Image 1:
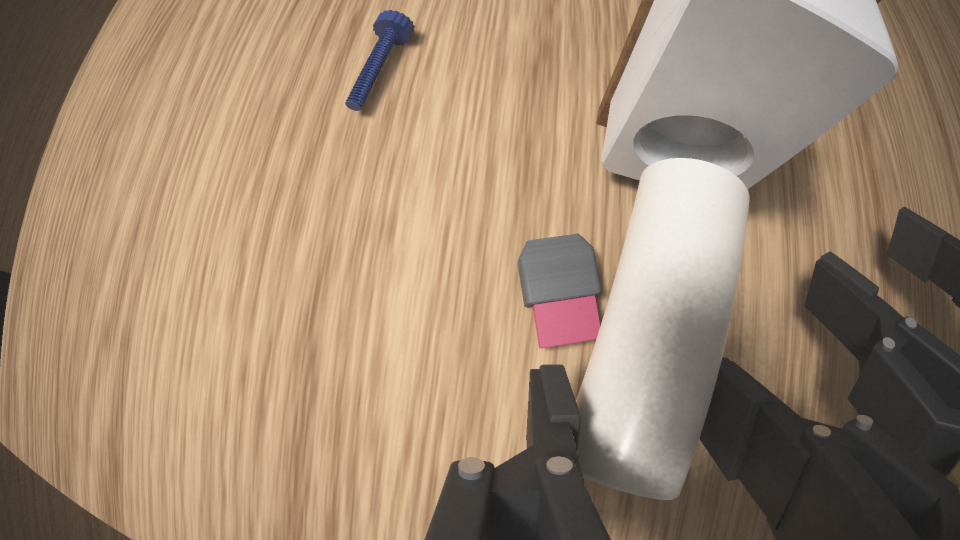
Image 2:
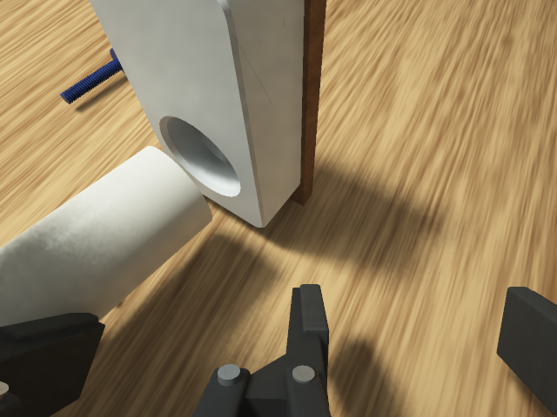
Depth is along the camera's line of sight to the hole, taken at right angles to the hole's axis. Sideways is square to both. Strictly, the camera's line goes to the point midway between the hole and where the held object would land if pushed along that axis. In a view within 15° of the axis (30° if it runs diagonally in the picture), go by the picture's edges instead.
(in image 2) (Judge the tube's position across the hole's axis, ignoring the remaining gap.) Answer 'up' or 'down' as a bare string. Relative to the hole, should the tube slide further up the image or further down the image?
up
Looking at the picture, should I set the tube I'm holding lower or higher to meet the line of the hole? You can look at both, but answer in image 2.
higher
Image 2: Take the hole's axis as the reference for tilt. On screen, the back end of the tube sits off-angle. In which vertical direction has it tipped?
Up
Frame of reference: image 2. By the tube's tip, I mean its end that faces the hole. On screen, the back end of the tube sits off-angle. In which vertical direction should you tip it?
Down
